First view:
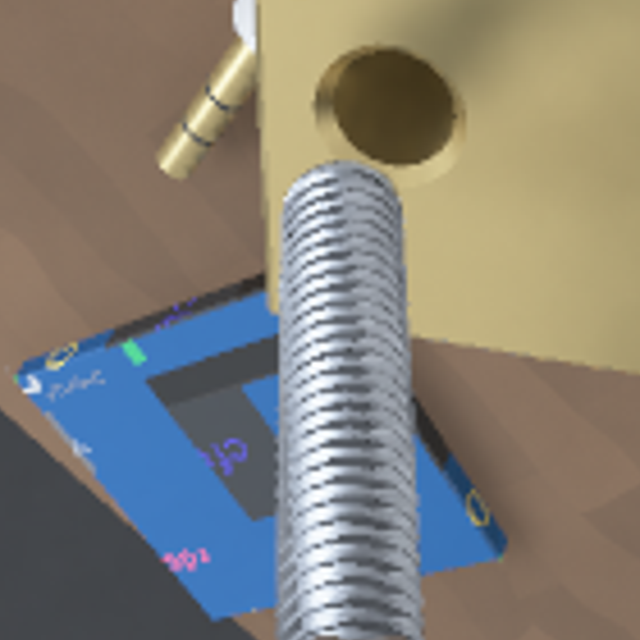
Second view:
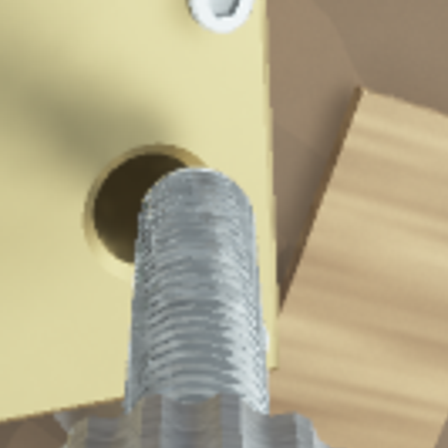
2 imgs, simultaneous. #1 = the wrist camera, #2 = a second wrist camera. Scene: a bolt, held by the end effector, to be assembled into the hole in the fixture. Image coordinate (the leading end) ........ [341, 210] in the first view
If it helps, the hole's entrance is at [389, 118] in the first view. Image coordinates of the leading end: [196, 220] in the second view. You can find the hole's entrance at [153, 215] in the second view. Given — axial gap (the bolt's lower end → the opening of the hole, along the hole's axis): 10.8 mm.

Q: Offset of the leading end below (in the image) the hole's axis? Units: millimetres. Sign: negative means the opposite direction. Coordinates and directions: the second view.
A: -3.1
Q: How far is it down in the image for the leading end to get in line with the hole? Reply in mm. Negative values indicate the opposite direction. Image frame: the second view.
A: +3.1
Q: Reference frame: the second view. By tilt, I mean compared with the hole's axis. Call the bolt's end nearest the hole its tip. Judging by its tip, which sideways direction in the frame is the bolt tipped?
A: Right
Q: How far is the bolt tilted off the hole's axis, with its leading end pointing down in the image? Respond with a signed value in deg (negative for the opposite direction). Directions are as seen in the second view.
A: -1
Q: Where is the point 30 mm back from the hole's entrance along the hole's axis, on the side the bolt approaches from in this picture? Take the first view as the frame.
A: [299, 315]
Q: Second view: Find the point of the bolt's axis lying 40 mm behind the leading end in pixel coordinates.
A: [196, 403]
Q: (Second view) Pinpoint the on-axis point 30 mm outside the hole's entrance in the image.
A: [241, 324]
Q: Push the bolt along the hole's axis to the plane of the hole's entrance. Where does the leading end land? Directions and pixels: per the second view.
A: [167, 185]
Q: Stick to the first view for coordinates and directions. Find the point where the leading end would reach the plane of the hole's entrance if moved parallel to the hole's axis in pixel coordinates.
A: [372, 143]
